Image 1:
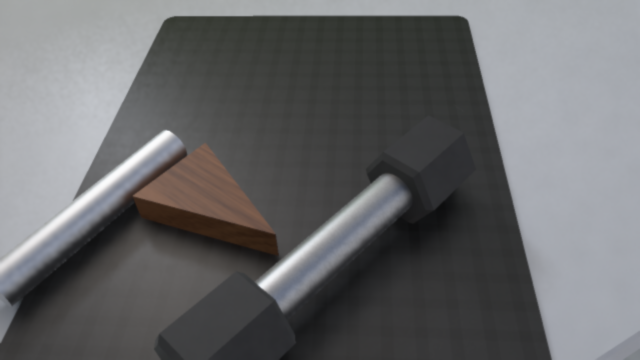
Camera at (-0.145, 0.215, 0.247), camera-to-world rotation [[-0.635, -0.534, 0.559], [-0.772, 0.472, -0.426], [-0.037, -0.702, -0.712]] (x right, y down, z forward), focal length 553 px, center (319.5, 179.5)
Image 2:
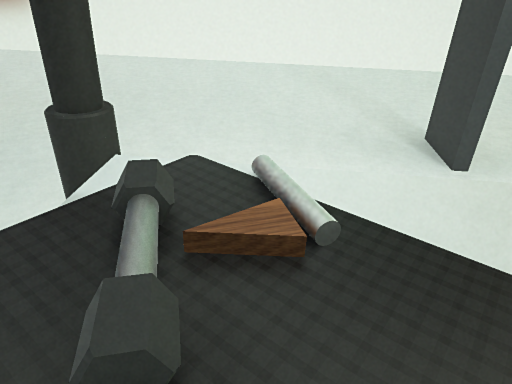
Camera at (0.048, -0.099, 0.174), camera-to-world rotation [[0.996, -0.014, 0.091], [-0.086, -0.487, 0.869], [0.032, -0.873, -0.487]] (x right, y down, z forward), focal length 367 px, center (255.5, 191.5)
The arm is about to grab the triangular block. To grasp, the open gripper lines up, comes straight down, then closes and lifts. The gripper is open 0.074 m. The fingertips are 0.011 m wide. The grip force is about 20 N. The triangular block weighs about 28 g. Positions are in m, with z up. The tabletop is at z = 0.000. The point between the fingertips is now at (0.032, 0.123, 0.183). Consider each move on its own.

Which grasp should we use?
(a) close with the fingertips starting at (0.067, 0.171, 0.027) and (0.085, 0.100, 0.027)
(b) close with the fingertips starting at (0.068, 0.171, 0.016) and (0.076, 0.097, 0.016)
(b)

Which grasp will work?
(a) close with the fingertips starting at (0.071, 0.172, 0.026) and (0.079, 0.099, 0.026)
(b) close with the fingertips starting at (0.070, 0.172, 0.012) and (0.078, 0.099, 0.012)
(b)

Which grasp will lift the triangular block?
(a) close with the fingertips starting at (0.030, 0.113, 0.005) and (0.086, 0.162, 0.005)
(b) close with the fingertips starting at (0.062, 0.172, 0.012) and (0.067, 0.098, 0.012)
(b)

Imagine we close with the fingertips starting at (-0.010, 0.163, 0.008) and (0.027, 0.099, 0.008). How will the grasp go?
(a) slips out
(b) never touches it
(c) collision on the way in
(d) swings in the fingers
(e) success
c
